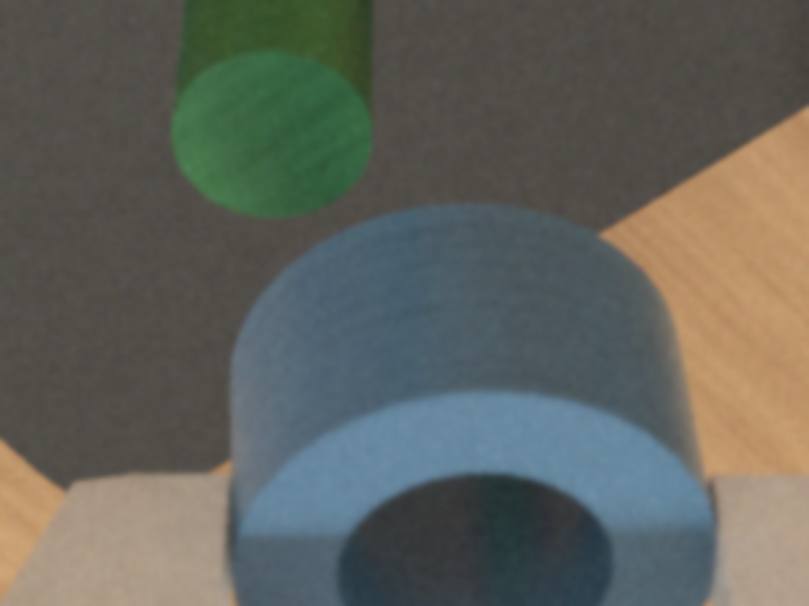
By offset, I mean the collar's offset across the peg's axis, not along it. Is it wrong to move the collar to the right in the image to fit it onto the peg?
Yes

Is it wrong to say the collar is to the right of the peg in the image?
No

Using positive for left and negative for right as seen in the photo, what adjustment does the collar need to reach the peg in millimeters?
+10.7 mm

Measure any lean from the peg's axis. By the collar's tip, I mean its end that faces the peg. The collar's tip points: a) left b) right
a

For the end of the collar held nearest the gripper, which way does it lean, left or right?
right

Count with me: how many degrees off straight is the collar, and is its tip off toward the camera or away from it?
3 degrees, toward the camera.

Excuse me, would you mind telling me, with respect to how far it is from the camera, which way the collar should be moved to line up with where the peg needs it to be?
Nearer the camera

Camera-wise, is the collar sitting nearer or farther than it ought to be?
farther

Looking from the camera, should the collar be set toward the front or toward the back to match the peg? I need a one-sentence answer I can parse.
It should be set toward the front.
